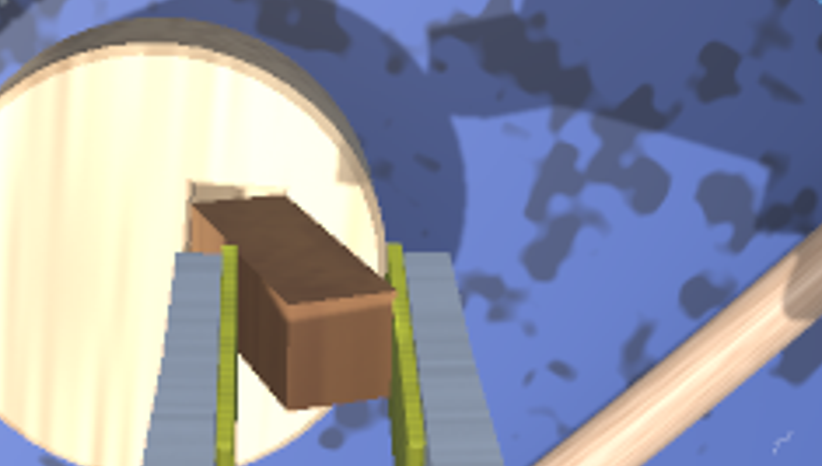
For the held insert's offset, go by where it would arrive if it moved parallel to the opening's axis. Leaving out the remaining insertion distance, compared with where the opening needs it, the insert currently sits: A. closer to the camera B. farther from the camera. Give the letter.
A
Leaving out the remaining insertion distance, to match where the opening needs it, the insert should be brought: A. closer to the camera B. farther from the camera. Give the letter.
B
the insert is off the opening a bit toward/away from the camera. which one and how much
toward, 5.8 mm
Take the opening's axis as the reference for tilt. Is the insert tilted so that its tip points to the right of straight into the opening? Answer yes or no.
no
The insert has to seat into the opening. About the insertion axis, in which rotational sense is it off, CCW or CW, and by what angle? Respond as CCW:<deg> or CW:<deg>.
CCW:5
